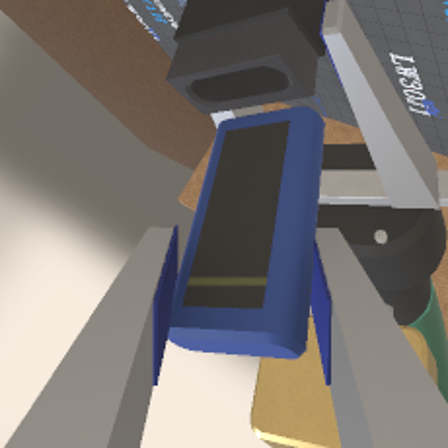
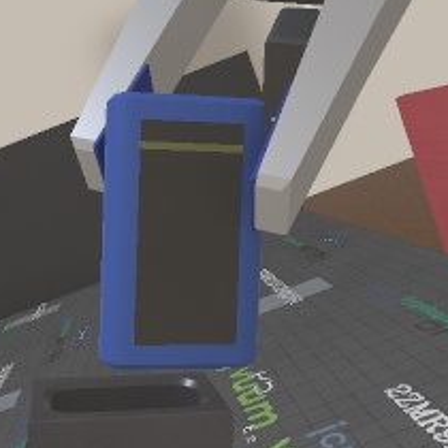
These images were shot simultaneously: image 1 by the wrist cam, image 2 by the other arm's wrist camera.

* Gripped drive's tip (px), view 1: [270, 121]
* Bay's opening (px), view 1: [237, 88]
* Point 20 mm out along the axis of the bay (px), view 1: [222, 153]
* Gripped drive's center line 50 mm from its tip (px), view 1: [231, 340]
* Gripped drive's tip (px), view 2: [177, 361]
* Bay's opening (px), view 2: [126, 393]
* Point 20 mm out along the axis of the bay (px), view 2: [127, 298]
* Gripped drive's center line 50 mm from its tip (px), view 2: [186, 105]
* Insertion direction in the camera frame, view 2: [-0.01, 1.00, 0.09]
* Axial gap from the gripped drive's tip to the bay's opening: 8.6 mm
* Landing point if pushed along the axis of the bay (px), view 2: [176, 404]
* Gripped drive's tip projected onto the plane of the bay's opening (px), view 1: [275, 94]

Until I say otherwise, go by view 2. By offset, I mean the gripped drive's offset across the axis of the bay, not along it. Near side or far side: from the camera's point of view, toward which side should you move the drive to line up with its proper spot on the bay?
Far side

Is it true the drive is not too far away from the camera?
Yes

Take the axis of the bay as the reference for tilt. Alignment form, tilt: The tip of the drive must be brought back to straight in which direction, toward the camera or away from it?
The tip must be brought back 3° away from the camera.

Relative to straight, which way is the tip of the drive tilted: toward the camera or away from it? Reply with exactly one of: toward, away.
toward

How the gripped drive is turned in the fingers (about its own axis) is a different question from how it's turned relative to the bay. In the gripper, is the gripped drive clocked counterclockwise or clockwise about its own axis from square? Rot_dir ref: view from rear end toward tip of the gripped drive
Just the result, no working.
Counterclockwise

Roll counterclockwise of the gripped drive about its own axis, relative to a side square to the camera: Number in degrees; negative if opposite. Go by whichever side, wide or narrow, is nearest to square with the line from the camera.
13
